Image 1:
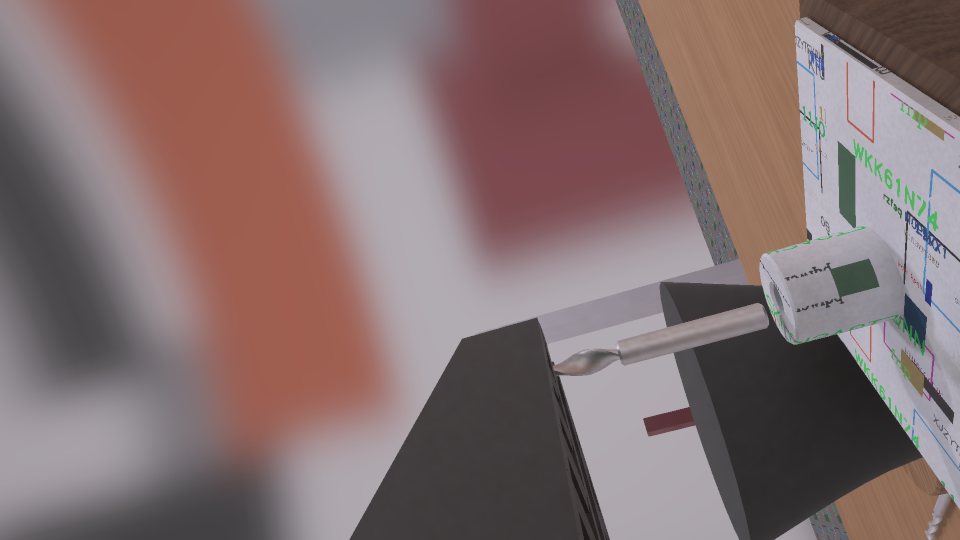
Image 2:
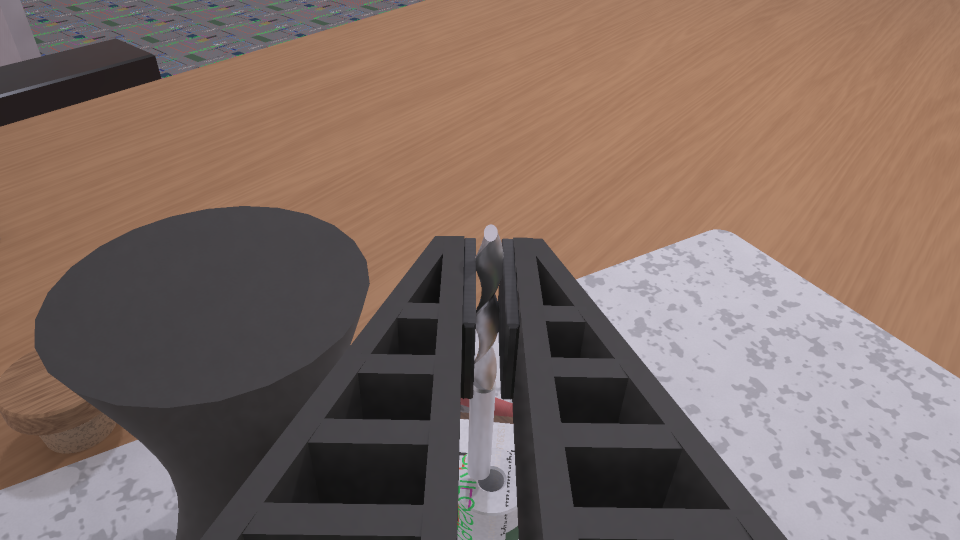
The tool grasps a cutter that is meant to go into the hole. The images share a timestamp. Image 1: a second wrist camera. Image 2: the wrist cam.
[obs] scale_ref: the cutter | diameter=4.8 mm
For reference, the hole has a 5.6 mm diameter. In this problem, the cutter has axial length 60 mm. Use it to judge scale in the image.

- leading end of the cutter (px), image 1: (764, 314)
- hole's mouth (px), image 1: (776, 299)
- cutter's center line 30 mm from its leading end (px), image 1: (602, 358)
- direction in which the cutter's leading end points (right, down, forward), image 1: [0.94, -0.28, -0.17]
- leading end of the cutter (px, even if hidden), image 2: (478, 471)
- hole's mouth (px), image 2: (491, 478)
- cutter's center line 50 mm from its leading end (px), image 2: (488, 283)
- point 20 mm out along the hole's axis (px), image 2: (495, 415)
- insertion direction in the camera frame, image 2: [-0.03, 0.80, 0.60]
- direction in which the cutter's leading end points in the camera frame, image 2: [-0.03, 0.80, 0.60]
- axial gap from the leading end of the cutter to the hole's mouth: 2.4 mm
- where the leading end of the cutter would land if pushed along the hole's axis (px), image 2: (478, 478)
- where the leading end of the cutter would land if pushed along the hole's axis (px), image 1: (778, 311)

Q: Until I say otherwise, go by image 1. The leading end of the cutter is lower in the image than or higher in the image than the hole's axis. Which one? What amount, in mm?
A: lower, 2.1 mm

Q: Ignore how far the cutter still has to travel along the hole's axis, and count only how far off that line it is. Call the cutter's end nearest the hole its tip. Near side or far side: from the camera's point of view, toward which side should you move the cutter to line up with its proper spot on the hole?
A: Near side

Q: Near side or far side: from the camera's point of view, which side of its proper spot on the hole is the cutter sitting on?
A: Far side

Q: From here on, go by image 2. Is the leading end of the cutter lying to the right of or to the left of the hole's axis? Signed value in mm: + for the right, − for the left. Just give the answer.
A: -2.7

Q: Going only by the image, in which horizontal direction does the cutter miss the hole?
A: Leftward
